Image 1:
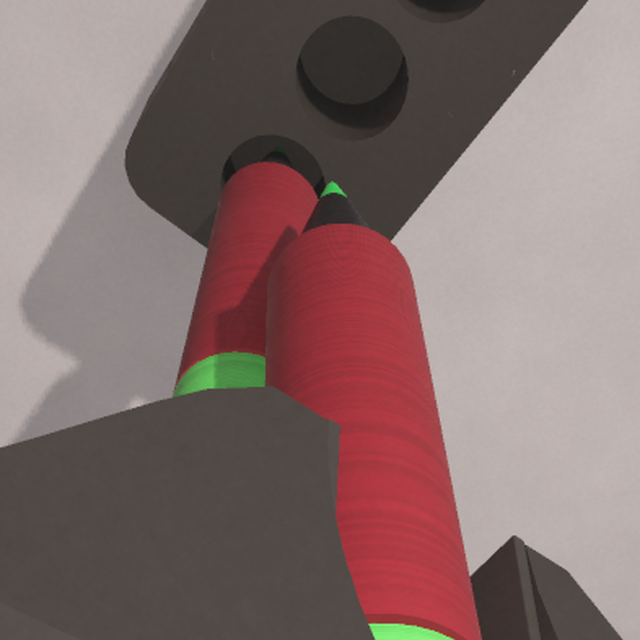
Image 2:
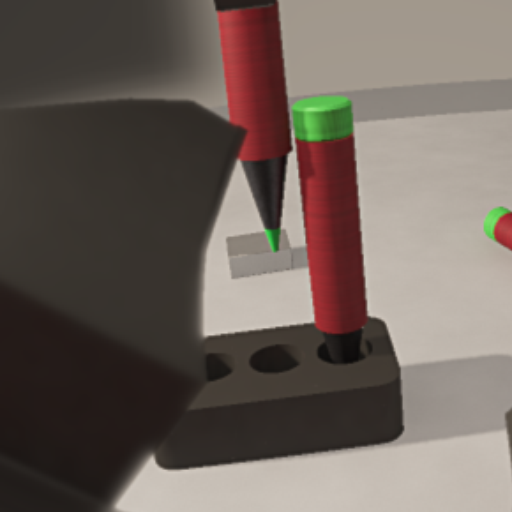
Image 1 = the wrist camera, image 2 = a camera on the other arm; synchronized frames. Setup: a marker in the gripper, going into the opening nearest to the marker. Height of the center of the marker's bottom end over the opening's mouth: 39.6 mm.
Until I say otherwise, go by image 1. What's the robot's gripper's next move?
Swing the marker's tail end 3 degrees left, pivoting on its leading end. Move the marker 3 mm right and 4 mm towards the camera. Then push it straight in.
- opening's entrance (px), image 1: [352, 80]
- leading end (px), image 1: [332, 188]
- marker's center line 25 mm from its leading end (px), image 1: [338, 268]
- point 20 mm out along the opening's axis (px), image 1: [352, 118]
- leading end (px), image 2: [275, 251]
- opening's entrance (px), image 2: [276, 358]
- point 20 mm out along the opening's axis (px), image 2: [269, 306]
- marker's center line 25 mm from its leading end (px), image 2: [266, 175]
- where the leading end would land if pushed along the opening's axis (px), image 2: [290, 357]
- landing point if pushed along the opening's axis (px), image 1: [334, 102]
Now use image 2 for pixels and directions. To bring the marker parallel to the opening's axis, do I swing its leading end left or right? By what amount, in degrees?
0 degrees
